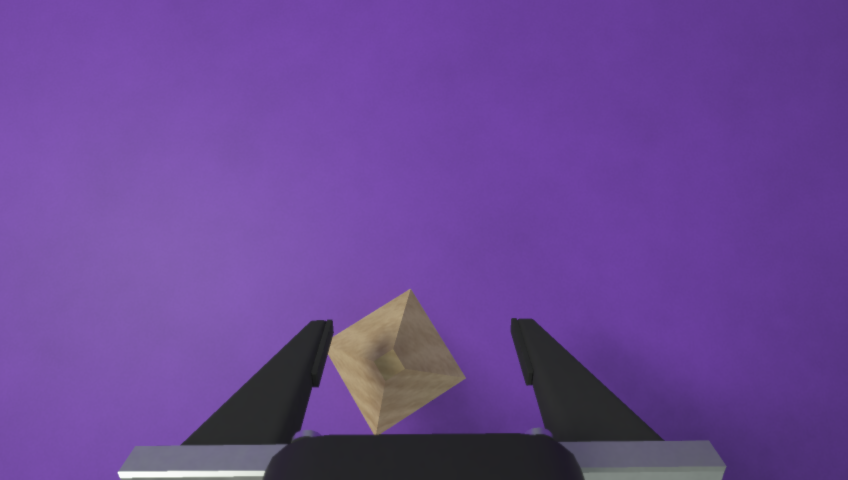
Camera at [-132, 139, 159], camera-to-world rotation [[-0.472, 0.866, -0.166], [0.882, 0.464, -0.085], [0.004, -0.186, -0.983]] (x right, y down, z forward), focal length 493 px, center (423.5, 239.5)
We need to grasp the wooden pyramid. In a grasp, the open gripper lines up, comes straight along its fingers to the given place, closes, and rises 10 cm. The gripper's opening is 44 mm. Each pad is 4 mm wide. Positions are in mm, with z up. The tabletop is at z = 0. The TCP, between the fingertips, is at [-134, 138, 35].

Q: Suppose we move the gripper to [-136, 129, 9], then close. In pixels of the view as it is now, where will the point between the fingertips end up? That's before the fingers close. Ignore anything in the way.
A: [398, 304]

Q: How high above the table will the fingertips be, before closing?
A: 9 mm

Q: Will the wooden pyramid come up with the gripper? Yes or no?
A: No
